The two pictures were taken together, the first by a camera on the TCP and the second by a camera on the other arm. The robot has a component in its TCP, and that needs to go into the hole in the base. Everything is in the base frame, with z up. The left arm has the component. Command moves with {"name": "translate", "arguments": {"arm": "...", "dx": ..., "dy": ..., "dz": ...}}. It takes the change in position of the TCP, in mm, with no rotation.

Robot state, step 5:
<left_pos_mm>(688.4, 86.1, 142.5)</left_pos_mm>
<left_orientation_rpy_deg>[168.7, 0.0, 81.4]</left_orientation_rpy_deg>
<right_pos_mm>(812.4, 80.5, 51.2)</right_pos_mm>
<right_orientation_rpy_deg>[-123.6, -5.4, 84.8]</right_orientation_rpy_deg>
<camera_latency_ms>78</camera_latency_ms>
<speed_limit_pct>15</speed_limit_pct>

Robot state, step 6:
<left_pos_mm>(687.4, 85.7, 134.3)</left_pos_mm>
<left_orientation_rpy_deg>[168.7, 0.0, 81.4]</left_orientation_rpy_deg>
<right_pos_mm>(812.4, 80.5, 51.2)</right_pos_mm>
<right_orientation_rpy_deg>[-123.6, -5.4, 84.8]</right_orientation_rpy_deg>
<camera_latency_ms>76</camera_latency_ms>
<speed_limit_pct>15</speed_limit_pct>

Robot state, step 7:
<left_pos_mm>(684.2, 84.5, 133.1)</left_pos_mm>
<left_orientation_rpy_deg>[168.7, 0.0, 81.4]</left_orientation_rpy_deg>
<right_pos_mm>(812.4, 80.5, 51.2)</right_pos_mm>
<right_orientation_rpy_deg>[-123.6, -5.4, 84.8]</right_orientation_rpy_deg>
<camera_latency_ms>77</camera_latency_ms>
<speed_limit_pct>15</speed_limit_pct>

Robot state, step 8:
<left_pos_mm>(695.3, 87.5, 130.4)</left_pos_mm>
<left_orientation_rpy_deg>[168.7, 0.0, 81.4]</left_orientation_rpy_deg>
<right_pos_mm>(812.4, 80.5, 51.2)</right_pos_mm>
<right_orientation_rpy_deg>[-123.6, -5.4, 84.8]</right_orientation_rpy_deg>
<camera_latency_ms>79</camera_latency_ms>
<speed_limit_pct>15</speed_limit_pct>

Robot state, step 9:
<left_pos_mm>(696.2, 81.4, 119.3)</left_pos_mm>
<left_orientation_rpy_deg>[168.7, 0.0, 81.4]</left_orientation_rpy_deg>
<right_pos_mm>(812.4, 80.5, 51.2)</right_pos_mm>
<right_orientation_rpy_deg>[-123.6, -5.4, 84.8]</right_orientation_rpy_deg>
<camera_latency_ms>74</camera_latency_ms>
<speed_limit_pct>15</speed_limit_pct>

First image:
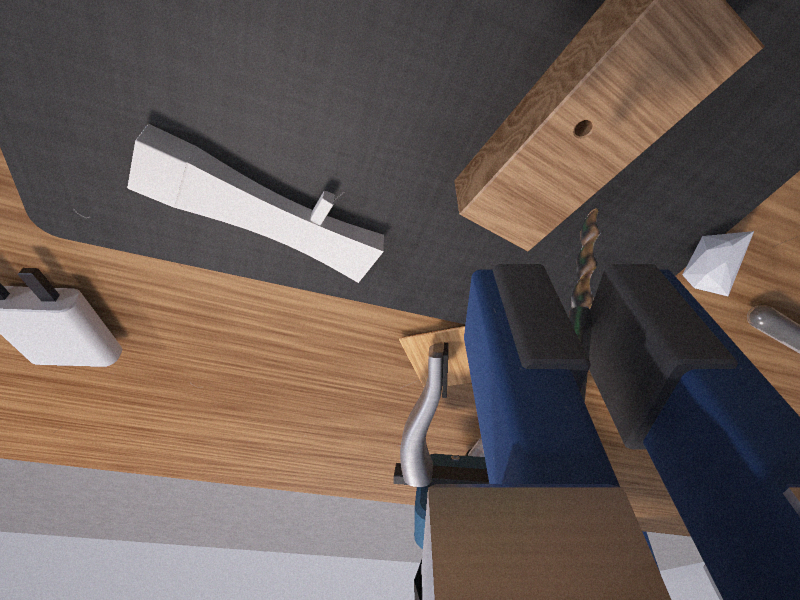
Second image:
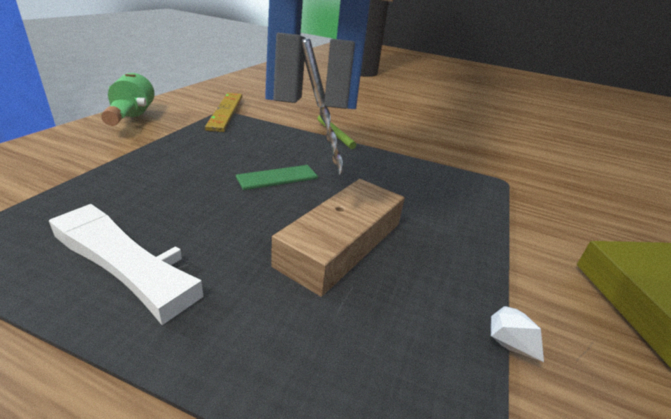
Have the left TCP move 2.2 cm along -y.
{"name": "translate", "arguments": {"arm": "left", "dx": 0.0, "dy": -22.0, "dz": 0.0}}

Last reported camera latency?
74 ms
